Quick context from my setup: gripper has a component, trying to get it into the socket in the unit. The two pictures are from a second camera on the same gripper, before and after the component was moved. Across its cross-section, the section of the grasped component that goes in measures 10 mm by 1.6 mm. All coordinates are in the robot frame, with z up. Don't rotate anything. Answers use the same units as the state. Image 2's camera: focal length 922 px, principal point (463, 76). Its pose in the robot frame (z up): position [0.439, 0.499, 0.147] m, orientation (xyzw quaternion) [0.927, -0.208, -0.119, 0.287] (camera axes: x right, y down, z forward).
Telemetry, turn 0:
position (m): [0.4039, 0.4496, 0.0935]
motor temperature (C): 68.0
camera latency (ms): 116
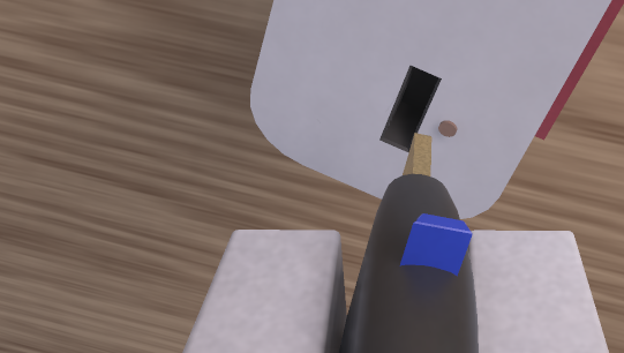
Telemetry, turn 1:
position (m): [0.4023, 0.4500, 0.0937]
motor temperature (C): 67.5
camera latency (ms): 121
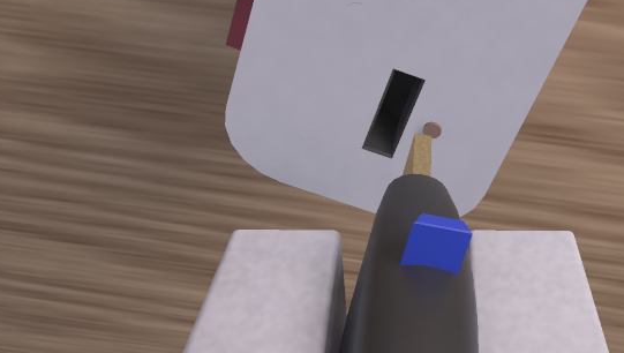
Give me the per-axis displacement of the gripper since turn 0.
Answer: [-0.0016, 0.0004, 0.0002]
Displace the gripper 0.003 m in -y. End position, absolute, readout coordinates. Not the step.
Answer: [0.4023, 0.4470, 0.0937]
